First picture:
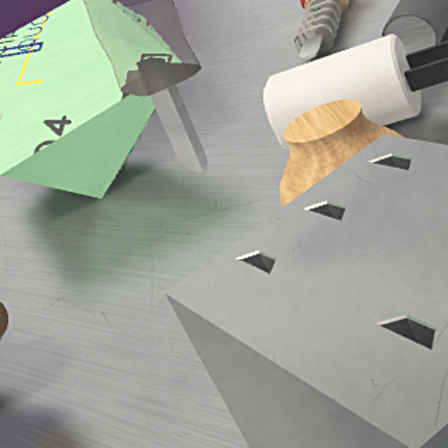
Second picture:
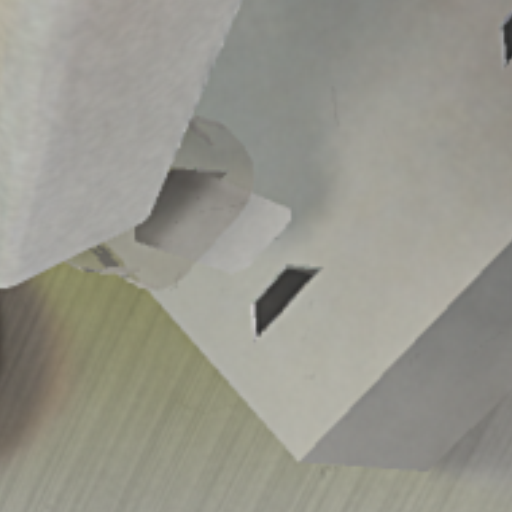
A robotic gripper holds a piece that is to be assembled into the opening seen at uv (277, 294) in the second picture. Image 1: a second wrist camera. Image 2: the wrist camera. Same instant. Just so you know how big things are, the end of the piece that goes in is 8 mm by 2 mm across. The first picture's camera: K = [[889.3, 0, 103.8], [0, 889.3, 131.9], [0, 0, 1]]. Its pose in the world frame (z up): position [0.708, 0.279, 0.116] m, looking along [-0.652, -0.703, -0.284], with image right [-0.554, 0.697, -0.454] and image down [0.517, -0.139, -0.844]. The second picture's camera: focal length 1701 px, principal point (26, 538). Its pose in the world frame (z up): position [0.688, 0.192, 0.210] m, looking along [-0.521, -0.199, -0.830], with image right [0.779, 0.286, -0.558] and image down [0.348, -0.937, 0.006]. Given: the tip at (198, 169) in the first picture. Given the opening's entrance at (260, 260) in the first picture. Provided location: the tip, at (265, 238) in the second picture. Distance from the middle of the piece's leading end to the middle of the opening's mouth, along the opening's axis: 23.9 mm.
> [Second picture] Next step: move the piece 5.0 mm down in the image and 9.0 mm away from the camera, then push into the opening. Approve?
No. Swing the piece's tail end 3.2° toward the camera, pivoting on its tip. Then make that move, and slide it straight in.

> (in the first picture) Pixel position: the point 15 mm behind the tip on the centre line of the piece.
(161, 82)

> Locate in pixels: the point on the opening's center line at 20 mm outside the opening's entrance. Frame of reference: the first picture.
(211, 162)

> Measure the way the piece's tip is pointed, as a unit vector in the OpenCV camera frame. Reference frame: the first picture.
[0.40, 0.88, 0.27]

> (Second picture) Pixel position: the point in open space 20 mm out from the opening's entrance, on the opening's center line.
(188, 271)

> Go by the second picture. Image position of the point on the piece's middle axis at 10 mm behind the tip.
(210, 217)

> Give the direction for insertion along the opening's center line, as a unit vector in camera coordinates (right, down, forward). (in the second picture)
[0.56, -0.01, 0.83]

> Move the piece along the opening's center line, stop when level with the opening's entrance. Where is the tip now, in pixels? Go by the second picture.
(365, 270)

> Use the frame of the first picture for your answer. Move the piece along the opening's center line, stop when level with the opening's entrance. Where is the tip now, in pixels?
(261, 292)
